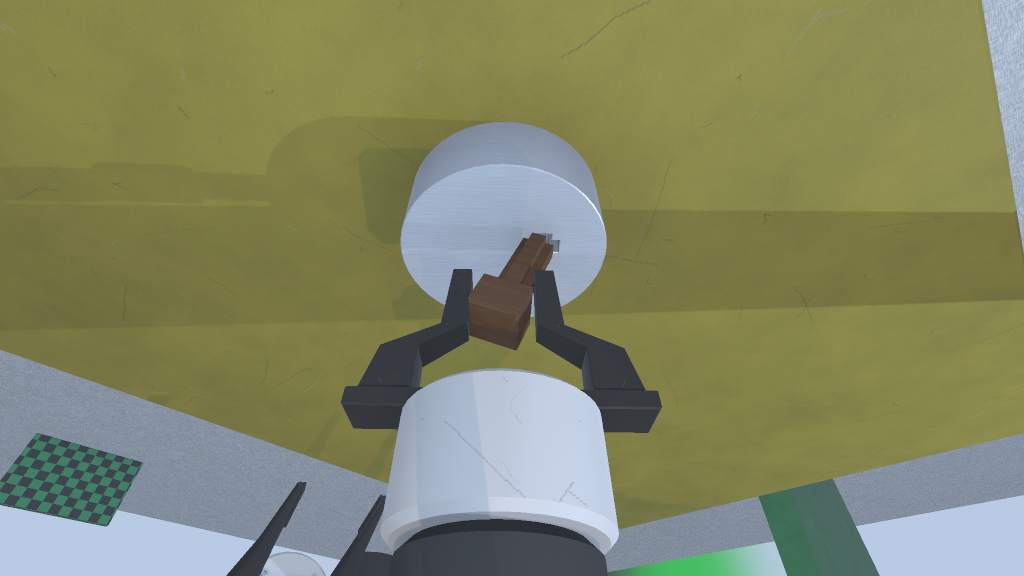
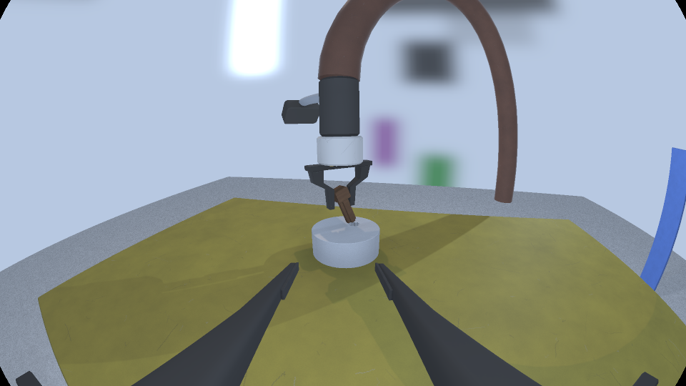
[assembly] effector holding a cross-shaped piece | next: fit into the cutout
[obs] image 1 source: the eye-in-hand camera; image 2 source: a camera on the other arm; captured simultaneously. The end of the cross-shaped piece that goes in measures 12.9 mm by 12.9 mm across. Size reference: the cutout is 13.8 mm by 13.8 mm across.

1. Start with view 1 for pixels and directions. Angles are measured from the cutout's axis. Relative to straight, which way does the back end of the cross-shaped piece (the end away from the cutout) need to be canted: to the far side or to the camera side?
Far side

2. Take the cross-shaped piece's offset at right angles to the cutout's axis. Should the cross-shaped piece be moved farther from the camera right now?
Yes

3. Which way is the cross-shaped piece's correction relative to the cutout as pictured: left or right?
Right

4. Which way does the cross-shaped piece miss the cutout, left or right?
left

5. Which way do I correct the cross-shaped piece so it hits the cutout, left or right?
right

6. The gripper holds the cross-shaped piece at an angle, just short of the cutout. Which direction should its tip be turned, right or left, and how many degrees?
Left, 21 degrees

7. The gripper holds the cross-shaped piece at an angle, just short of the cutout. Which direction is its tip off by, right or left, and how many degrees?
Right, 21 degrees

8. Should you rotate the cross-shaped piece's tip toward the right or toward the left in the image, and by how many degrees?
Toward the left, 21°
